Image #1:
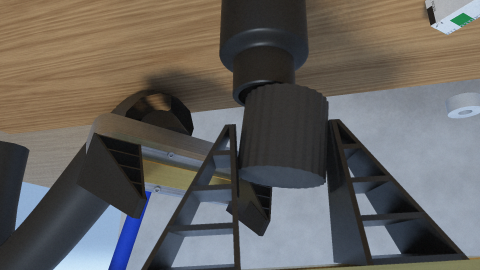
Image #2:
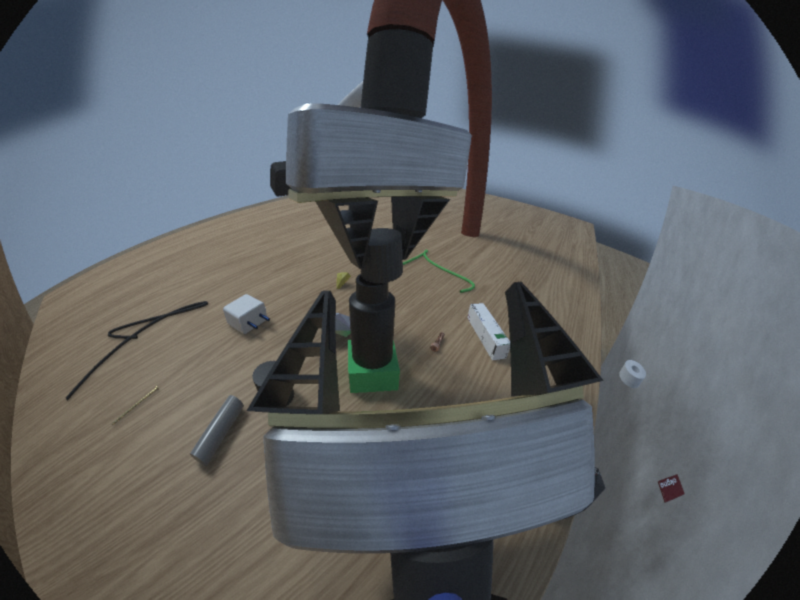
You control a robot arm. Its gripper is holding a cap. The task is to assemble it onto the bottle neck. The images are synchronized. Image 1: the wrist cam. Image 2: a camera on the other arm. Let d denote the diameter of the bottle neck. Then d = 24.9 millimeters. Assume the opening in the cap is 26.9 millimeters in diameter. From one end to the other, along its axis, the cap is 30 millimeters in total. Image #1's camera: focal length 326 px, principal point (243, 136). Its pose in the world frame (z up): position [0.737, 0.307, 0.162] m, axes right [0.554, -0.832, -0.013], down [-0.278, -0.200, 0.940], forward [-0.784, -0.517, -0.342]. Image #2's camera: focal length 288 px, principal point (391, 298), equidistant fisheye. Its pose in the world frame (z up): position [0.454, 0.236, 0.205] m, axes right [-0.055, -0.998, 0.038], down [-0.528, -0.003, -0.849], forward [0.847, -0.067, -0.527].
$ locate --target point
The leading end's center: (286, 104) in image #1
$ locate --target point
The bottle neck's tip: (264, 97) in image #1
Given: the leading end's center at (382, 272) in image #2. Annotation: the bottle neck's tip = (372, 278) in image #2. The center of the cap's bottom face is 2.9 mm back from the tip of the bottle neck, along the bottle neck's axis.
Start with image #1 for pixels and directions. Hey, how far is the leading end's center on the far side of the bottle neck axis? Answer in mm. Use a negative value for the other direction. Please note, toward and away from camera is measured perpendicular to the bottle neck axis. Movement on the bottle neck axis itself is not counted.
1.1

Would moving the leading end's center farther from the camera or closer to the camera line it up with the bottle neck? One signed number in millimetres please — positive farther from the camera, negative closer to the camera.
-1.1

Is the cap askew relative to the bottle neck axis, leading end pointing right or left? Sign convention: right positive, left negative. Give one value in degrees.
6

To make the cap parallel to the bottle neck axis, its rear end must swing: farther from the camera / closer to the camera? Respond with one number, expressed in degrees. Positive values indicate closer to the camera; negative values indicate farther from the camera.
-1

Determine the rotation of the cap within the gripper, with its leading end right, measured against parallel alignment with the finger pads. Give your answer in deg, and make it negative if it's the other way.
10
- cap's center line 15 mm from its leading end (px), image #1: (283, 140)
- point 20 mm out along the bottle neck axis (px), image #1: (264, 145)
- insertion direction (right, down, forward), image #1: [0.01, -0.94, 0.34]
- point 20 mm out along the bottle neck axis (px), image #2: (372, 253)
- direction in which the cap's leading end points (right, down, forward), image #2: [0.05, 0.81, 0.58]
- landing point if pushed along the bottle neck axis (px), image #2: (381, 275)
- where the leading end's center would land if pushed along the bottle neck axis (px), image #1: (286, 97)

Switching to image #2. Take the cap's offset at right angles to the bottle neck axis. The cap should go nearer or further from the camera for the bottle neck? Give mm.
Nearer, 4.8 mm.

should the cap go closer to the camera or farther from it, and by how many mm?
closer to the camera, 4.8 mm
